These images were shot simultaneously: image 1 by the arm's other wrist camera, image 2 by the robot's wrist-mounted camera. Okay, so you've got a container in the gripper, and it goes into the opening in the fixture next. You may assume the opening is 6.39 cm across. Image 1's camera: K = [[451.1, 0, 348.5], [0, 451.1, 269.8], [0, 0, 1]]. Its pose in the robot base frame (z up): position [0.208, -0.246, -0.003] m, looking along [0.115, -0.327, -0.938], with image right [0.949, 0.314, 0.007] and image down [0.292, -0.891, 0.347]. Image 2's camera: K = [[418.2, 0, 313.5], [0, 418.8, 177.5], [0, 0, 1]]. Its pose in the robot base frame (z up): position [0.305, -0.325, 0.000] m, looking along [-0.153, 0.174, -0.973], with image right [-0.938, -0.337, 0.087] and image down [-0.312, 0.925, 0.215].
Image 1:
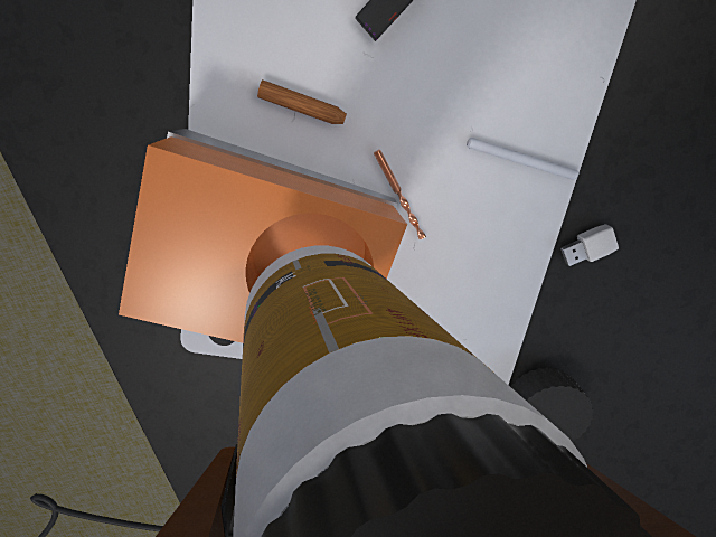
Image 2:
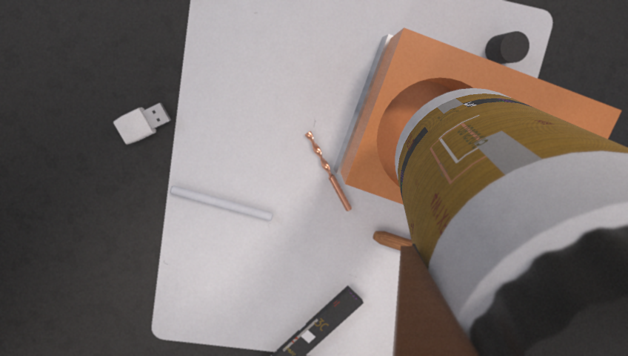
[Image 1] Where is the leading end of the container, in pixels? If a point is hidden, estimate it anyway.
[318, 315]
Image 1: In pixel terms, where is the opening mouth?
[310, 275]
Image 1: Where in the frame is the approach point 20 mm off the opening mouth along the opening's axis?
[311, 292]
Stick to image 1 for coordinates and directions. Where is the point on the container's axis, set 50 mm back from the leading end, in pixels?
[342, 371]
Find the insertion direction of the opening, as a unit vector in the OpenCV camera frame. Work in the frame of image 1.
[-0.10, -0.37, 0.92]
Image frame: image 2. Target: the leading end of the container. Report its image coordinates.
[464, 157]
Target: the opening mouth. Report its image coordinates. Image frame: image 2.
[437, 139]
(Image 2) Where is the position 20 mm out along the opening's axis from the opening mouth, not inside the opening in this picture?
[448, 143]
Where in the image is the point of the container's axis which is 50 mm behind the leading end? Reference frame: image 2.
[502, 203]
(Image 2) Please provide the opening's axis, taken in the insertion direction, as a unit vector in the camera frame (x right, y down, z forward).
[0.00, -0.18, 0.98]
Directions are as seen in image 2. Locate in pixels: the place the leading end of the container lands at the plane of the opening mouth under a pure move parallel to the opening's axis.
[431, 145]
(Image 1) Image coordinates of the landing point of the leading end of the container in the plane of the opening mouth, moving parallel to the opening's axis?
[315, 269]
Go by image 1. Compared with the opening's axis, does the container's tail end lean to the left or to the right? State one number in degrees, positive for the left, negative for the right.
-6.5
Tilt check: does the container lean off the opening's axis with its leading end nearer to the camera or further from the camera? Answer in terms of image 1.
Further
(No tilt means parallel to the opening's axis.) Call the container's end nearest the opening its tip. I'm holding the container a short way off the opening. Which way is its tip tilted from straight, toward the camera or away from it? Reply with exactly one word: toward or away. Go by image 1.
away
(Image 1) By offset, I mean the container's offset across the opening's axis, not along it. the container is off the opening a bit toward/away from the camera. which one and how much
toward, 2.9 mm
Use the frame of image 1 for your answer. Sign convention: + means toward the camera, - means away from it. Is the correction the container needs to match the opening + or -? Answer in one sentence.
The correction is -.
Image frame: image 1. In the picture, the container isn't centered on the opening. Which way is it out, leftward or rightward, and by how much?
Rightward, 2.6 mm
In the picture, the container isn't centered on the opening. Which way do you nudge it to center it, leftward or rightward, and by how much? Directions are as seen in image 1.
Leftward, 2.6 mm
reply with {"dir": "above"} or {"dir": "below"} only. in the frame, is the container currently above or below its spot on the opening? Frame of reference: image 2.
{"dir": "below"}
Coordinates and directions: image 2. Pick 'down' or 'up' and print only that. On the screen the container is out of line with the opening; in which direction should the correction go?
up
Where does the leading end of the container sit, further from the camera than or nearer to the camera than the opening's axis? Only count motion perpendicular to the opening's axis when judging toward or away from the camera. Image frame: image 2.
Nearer
